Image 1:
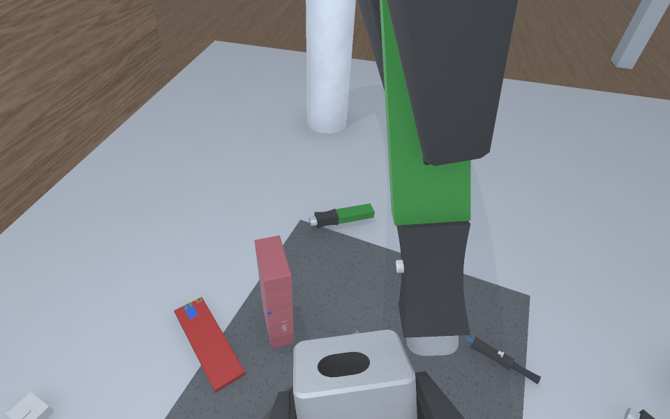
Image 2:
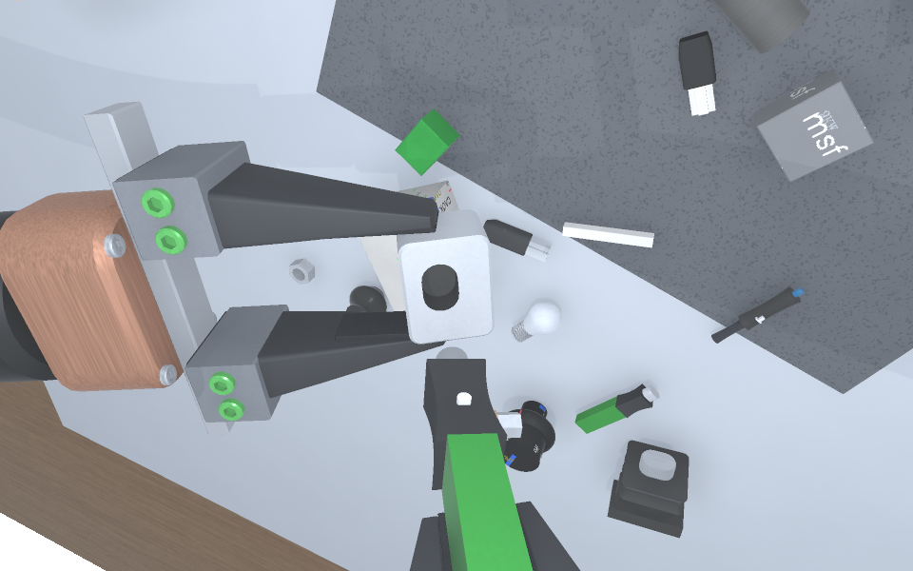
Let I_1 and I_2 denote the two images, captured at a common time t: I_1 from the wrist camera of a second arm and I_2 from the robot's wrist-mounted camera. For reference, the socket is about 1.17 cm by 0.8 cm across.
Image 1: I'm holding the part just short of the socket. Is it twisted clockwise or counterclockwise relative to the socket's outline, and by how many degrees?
Clockwise, 9.0 degrees.
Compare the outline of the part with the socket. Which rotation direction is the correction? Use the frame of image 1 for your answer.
Counterclockwise
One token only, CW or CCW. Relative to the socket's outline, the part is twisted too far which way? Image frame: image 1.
CW
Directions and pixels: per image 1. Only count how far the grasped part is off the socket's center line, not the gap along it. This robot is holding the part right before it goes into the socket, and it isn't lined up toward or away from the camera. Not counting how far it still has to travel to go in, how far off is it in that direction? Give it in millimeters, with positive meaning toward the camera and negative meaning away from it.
-4.0 mm
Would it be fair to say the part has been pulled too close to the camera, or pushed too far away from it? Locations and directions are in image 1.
pushed
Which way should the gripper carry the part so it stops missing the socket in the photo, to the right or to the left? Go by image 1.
It should carry it to the left.
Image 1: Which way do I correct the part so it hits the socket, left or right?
left
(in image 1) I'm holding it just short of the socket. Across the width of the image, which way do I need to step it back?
To the left.
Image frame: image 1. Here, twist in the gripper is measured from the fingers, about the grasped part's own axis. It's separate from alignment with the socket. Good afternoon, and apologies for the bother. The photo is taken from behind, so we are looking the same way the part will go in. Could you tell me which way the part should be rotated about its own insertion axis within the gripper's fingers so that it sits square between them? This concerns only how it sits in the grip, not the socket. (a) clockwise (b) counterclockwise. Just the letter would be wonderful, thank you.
b
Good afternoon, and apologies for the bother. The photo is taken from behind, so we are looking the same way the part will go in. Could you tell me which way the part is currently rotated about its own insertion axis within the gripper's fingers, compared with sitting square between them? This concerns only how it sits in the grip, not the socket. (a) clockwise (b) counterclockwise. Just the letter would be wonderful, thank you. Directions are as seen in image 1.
a
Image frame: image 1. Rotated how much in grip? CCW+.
-9.0°
